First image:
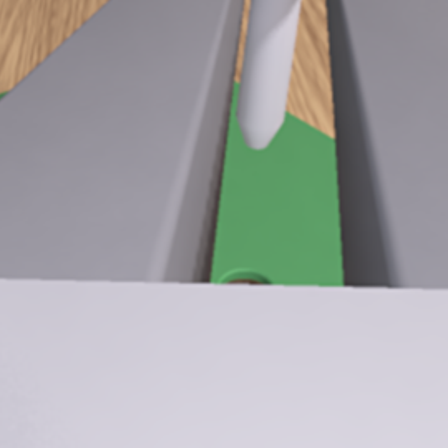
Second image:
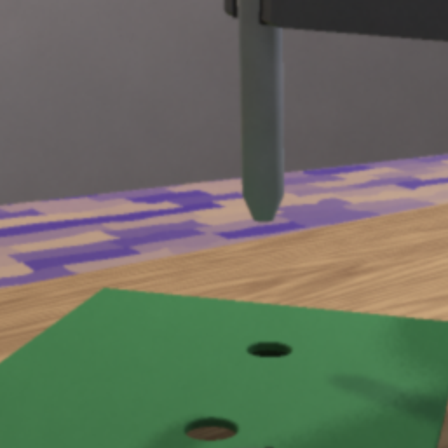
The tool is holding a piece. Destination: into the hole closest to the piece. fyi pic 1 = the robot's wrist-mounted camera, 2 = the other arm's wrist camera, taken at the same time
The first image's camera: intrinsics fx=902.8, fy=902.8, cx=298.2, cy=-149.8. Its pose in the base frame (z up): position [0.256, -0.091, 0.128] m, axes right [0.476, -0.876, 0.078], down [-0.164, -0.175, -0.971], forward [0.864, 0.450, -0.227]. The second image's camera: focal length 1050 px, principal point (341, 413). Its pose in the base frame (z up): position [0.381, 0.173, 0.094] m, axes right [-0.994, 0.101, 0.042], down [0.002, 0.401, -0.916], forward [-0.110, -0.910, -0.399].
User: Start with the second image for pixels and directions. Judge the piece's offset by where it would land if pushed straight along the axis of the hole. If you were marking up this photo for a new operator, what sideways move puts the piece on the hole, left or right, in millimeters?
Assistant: Right, 1 mm
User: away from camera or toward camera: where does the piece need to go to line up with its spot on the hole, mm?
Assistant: away from camera, 1 mm
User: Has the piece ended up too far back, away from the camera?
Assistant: No
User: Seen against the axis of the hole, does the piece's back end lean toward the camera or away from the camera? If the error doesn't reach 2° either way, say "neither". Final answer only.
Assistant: away
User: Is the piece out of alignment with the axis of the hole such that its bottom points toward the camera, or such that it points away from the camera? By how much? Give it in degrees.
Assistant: toward, 3°
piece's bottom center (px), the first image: (256, 142)
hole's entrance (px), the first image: (245, 287)
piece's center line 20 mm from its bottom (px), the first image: (271, 31)
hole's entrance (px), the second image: (269, 349)
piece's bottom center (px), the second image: (263, 220)
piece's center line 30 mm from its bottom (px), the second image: (260, 54)
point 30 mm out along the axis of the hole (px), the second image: (271, 201)
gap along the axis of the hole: 27 mm
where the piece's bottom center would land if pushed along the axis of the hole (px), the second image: (261, 350)
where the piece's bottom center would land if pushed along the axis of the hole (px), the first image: (245, 280)
